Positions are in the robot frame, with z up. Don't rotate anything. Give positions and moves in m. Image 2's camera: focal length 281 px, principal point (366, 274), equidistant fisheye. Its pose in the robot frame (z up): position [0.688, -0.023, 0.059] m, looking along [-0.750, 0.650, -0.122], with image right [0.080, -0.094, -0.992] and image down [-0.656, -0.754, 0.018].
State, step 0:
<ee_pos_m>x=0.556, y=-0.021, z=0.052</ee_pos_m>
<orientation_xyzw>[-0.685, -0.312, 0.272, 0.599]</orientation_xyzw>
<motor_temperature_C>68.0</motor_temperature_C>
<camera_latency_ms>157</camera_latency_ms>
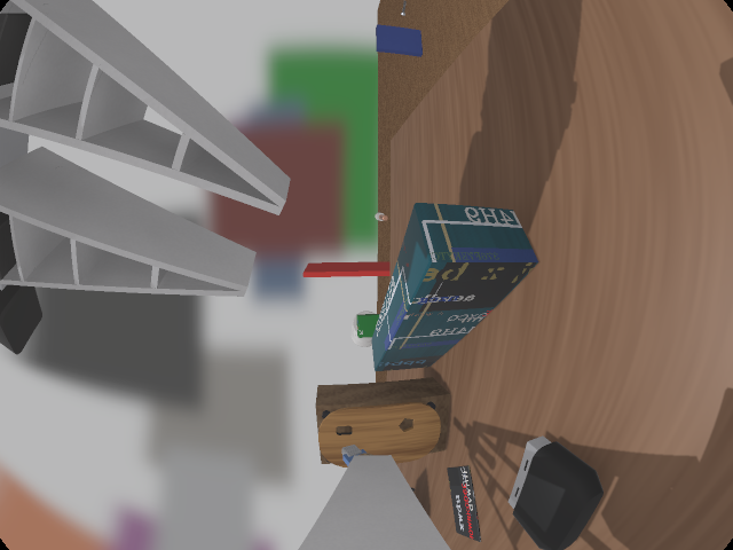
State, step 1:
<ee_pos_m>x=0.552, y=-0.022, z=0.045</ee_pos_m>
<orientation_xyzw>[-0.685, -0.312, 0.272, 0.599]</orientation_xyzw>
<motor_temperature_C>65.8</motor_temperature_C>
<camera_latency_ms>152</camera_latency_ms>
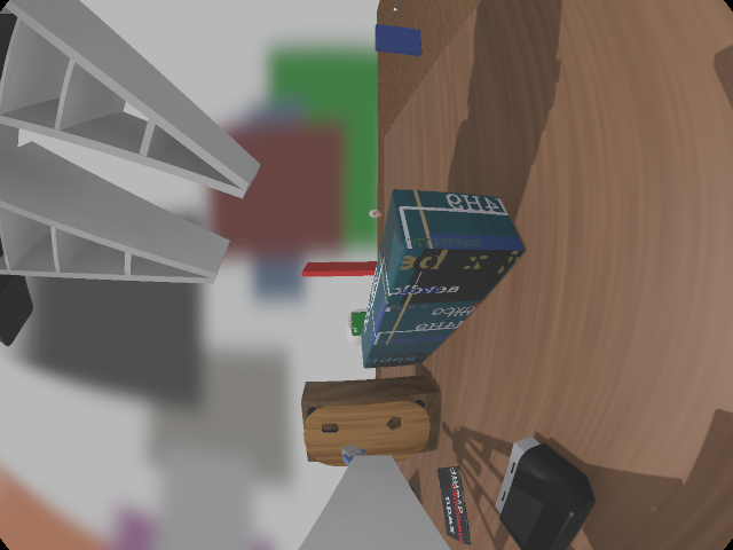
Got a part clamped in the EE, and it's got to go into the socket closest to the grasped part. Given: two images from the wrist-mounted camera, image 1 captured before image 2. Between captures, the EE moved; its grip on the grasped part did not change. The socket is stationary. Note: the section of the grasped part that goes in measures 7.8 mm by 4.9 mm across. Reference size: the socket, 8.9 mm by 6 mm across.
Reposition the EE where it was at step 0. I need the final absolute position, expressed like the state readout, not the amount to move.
x=0.556, y=-0.021, z=0.052

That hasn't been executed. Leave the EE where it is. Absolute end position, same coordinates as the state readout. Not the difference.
x=0.552, y=-0.022, z=0.045
